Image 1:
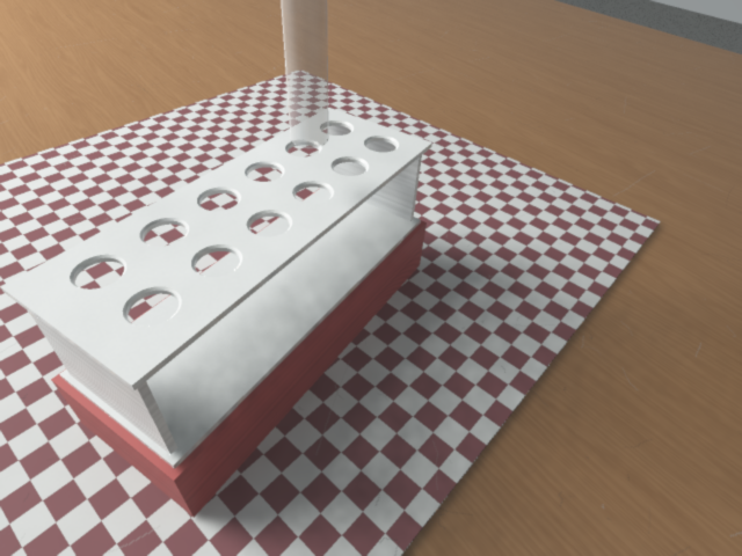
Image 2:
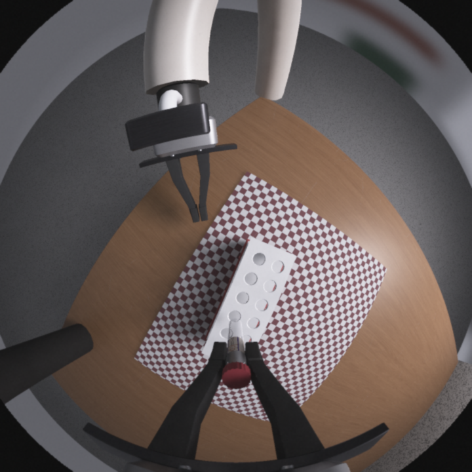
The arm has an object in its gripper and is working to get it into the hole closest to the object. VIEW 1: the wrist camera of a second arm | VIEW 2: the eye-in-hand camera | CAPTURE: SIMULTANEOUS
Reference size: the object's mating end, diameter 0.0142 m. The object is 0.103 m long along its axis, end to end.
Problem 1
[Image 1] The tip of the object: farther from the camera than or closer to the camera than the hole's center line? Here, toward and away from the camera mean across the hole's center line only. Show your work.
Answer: Image 1: leading end at (309, 140), hole at (313, 191)
Image 2: leading end at (235, 323), hole at (234, 316)
Let g be the gap along the axis, d the offset away from image 1's camera, and s the offset to the right in image 1
s ≈ -0.5 mm
In image 1 it looks 19.2 mm out along the axis: 0.84 g + 0.55 d = 19.2
In image 2 it looks 8.6 mm out along the axis: 0.32 g + 0.91 d + 0.27 s = 8.6
Solving: g = 21.5 mm, d = 2.0 mm
Answer: Farther
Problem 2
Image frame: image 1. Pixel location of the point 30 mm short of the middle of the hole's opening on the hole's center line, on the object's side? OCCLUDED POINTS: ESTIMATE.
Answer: (310, 121)
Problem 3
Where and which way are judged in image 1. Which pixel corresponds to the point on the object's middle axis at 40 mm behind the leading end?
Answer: (305, 24)
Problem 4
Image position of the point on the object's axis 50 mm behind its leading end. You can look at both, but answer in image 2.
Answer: (235, 343)
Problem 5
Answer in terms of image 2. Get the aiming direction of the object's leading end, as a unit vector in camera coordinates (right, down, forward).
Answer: [-0.01, 0.13, 0.99]
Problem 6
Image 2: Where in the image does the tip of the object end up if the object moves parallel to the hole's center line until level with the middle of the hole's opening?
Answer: (235, 317)
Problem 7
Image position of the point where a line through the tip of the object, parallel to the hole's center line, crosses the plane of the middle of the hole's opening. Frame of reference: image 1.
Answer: (311, 189)
